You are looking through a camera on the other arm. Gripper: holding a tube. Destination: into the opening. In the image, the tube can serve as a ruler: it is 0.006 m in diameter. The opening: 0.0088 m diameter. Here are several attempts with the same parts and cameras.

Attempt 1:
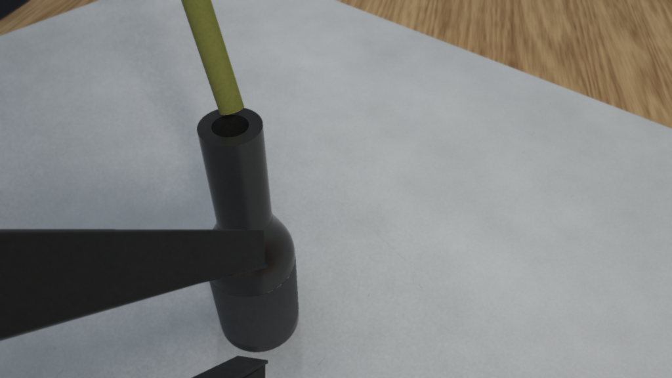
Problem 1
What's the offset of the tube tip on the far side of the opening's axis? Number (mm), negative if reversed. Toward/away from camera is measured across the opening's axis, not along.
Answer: 3.2
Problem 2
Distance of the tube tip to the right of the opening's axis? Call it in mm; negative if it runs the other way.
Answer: 1.0

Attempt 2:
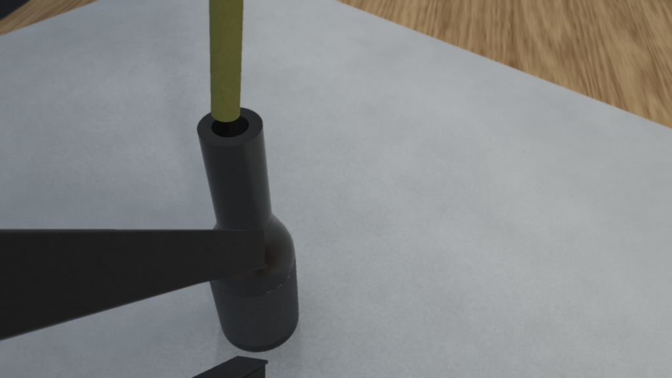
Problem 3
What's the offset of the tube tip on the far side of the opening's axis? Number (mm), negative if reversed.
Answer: -8.3

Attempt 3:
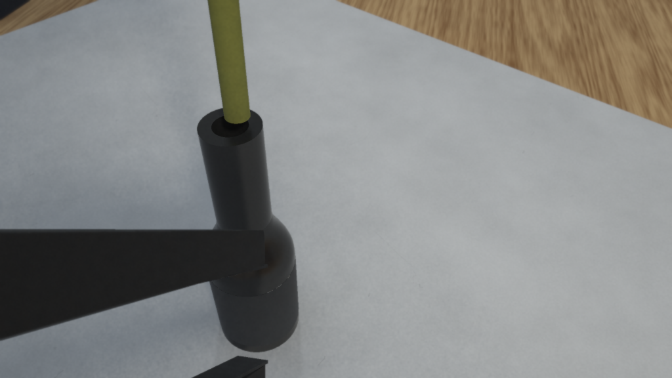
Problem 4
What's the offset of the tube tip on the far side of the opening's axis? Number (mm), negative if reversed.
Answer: -0.7
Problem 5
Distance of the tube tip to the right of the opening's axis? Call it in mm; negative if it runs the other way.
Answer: 2.0

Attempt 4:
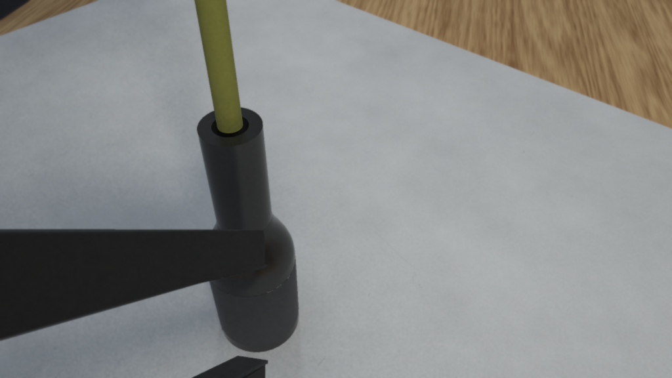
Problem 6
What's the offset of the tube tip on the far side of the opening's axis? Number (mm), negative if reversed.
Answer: 0.0
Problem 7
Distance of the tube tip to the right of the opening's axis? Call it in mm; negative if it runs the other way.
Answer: 0.0

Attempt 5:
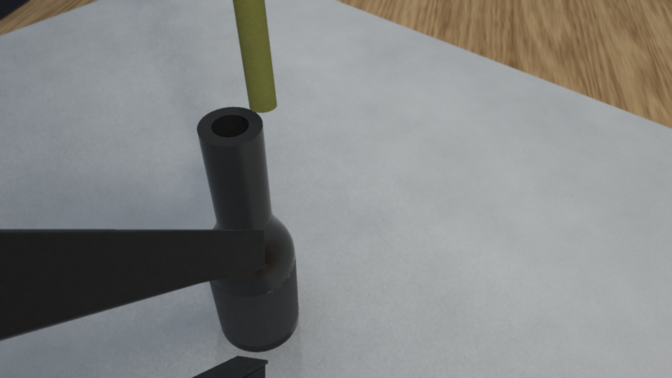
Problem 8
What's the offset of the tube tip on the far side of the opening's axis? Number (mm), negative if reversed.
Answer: -5.6
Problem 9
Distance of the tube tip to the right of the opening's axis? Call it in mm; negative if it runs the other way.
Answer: 8.0

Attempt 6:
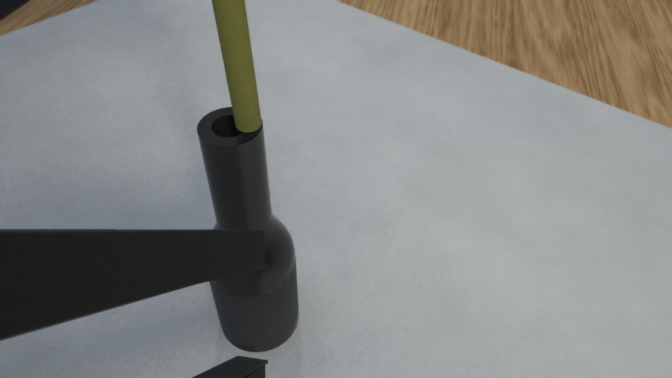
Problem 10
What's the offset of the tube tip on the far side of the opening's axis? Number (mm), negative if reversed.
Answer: -3.2
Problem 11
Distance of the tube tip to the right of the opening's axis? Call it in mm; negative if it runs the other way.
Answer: 4.3
